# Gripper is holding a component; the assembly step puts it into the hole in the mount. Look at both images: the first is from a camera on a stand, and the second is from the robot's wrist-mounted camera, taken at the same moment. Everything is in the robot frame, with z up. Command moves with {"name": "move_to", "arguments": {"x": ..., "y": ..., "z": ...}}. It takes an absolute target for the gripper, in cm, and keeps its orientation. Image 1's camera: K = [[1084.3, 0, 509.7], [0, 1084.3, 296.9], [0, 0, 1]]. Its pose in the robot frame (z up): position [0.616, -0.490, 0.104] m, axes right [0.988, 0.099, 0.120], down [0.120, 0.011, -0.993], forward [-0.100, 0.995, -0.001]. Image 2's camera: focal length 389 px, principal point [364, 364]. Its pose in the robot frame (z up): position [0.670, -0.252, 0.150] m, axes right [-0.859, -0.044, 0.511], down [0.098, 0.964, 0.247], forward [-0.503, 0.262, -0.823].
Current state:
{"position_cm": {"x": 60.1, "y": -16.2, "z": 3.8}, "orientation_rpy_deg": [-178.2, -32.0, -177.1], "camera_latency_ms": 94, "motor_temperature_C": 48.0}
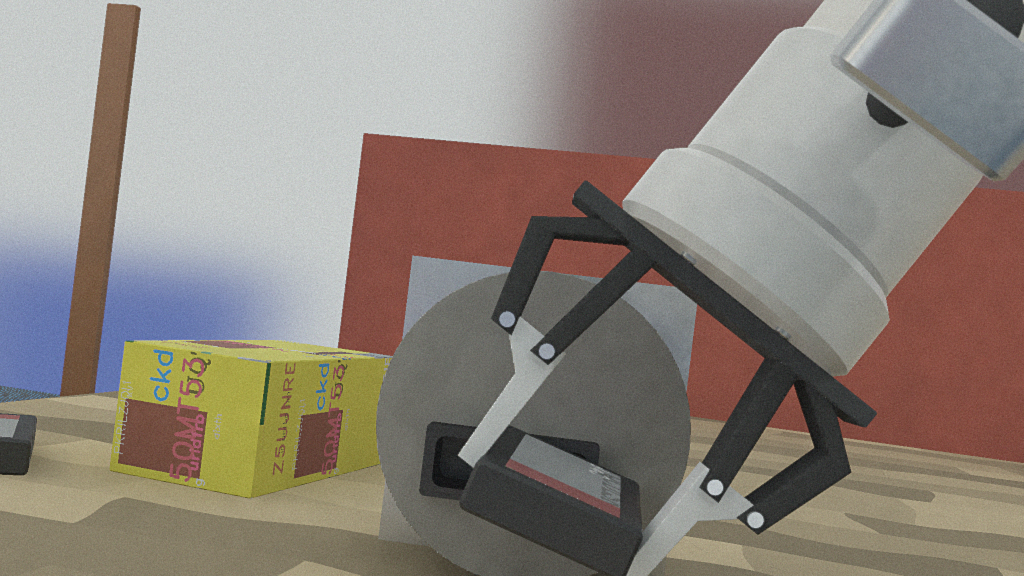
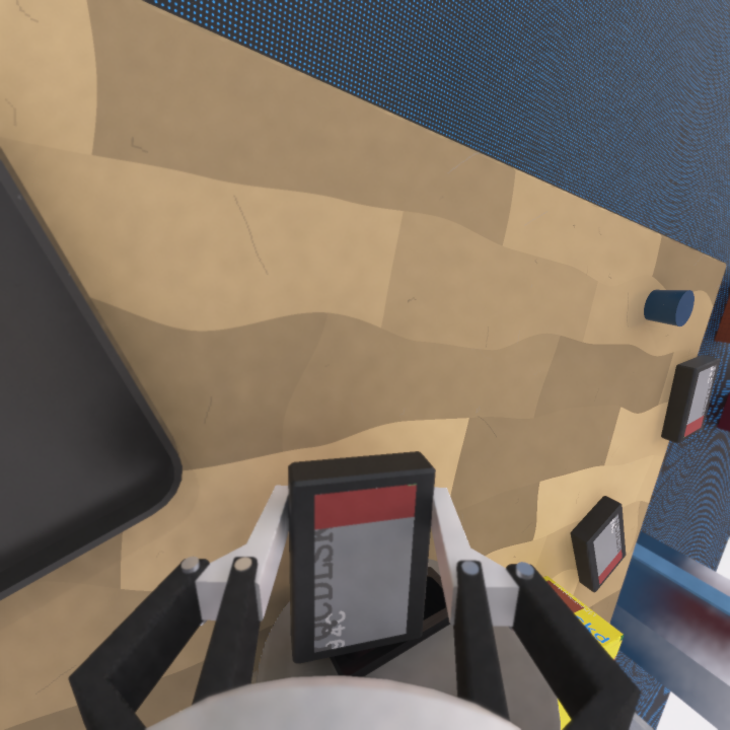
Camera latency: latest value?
94 ms
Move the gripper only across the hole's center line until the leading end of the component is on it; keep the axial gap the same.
{"name": "move_to", "arguments": {"x": 58.1, "y": -16.3, "z": 3.6}}
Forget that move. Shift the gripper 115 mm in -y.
{"name": "move_to", "arguments": {"x": 60.1, "y": -27.7, "z": 3.8}}
